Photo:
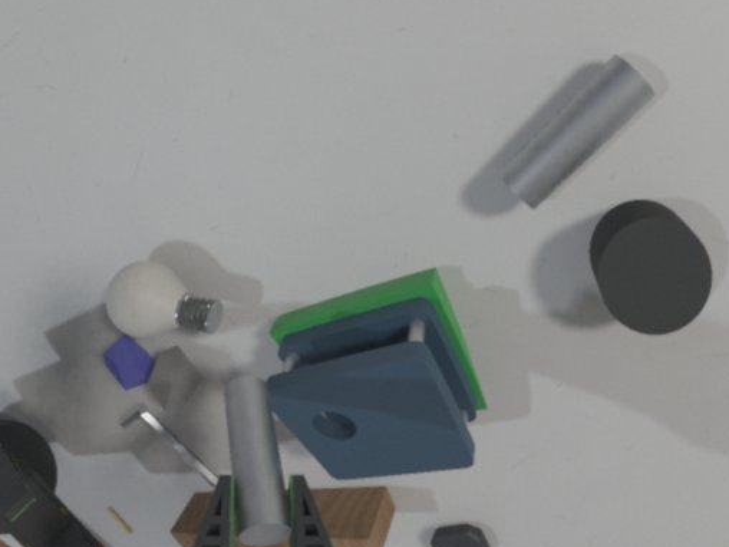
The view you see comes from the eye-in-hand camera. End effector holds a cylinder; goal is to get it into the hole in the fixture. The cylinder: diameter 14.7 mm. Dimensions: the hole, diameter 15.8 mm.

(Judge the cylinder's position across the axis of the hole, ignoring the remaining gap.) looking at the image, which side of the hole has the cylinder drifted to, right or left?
left
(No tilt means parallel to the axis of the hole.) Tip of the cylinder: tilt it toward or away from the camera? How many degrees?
Toward, 5.4°
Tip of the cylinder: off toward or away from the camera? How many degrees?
Away, 5.4°
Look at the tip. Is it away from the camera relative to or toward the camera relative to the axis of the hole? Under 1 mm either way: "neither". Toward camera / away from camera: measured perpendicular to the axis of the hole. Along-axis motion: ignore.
Toward
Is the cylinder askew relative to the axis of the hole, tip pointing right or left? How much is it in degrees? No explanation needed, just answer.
Left, 22.9 deg
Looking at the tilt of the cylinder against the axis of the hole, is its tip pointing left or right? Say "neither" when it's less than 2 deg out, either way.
Left
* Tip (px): (246, 391)
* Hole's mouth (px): (334, 426)
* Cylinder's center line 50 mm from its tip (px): (265, 531)
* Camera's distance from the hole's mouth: 17.3 cm
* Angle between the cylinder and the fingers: 6.7 deg
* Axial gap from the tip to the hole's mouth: 5.0 mm
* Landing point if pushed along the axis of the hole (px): (250, 379)
